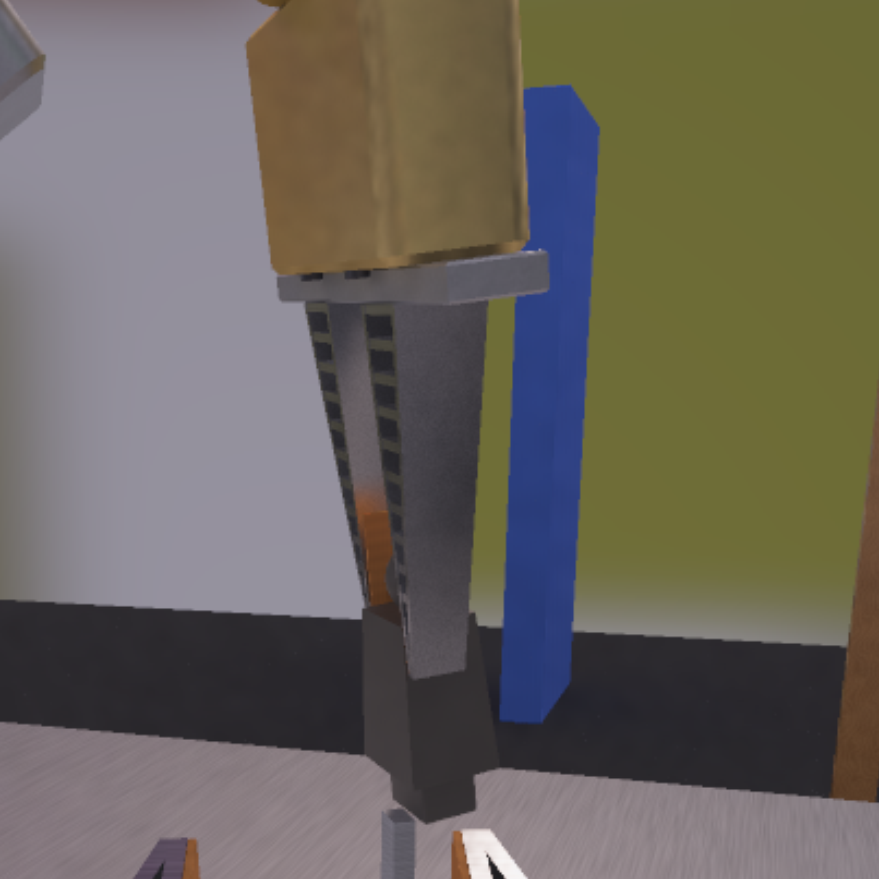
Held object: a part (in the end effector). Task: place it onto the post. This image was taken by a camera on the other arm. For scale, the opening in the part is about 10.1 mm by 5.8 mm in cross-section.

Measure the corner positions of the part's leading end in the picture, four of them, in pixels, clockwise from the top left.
(391,798), (442,785), (478,810), (425,825)

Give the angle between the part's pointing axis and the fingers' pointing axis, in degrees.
0°

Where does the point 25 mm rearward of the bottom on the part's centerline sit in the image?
(425,700)

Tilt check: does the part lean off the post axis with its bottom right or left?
Right

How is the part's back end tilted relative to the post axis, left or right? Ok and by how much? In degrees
Left, 6°

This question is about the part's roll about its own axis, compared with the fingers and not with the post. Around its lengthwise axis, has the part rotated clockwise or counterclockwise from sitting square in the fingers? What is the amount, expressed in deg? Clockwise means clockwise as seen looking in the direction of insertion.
Counterclockwise, 8°

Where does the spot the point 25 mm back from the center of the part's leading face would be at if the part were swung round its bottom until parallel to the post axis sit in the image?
(436,696)

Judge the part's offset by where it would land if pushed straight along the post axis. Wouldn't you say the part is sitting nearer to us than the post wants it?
No

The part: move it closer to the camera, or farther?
Closer

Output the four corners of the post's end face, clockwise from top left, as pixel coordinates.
(381,809), (402,808), (415,821), (394,823)

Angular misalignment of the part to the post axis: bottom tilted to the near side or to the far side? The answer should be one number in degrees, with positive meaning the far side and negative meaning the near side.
6

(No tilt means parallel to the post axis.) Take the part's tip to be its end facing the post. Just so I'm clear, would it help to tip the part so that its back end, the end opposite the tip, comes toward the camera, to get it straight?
No

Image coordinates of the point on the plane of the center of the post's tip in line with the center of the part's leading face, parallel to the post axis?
(433,811)

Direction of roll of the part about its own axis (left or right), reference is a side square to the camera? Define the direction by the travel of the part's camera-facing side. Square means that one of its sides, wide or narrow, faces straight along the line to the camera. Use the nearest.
Right

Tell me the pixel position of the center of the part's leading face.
(433,804)

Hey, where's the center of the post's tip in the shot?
(398,815)
